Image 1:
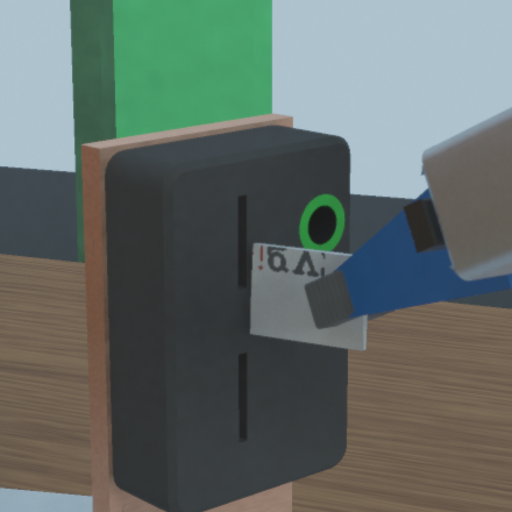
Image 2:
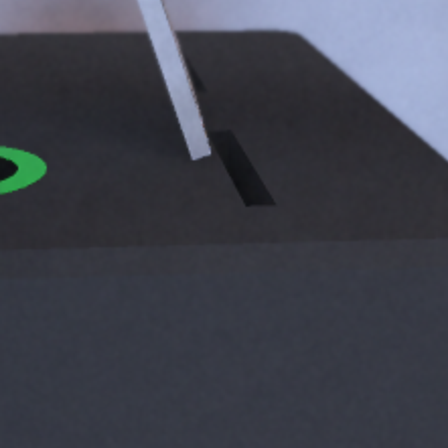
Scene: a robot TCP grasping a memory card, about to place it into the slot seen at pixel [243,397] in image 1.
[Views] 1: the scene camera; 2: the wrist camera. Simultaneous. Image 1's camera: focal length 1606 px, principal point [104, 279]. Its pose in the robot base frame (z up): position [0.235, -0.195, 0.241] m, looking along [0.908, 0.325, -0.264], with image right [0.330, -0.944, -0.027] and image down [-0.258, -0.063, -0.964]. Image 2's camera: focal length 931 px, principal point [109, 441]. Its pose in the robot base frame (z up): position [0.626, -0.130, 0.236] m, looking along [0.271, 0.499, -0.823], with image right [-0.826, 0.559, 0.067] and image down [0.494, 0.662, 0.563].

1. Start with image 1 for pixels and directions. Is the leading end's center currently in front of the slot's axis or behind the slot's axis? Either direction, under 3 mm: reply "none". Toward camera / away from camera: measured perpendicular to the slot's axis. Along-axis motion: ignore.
In front
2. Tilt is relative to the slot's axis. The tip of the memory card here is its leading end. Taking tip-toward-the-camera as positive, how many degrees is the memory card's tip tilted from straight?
20 degrees
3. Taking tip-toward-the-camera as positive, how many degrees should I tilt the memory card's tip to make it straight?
-20 degrees
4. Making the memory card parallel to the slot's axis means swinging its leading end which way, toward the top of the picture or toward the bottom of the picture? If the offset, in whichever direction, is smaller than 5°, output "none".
Up
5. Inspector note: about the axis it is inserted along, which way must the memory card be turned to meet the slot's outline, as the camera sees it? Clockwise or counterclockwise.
counterclockwise
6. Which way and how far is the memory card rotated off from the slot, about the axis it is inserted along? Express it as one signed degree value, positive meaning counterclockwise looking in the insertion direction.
-4°
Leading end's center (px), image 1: [252, 288]
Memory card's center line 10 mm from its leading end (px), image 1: [287, 293]
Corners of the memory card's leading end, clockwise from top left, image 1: [252, 244], [255, 242], [253, 332], [249, 333]
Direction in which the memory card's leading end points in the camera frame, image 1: [-0.85, -0.12, 0.51]
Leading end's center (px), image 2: [193, 123]
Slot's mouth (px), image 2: [184, 69]
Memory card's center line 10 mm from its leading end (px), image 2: [165, 38]
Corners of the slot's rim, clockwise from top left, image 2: [163, 51], [183, 50], [207, 91], [185, 92]
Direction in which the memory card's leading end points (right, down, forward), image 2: [0.37, 0.76, 0.54]
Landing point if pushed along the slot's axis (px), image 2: [193, 130]
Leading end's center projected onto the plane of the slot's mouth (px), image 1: [250, 287]
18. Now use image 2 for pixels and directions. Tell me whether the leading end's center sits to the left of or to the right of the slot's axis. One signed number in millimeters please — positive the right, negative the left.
2
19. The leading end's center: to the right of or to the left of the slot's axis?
Right
